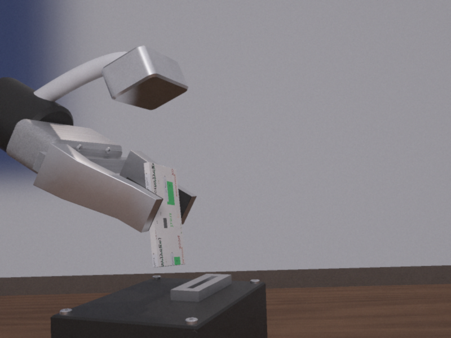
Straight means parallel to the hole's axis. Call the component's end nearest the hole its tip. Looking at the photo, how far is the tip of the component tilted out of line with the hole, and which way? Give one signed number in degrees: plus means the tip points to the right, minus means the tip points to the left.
4.0°
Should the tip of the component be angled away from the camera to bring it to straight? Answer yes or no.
yes
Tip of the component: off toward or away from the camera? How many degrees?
Toward, 9.3°
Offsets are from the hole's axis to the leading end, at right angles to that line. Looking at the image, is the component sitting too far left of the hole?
Yes
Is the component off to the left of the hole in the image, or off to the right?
It's off to the left.
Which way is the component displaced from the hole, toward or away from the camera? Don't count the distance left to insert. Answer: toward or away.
away
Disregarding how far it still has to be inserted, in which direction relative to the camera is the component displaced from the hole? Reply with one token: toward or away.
away
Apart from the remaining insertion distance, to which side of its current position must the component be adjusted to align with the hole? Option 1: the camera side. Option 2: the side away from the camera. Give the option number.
1
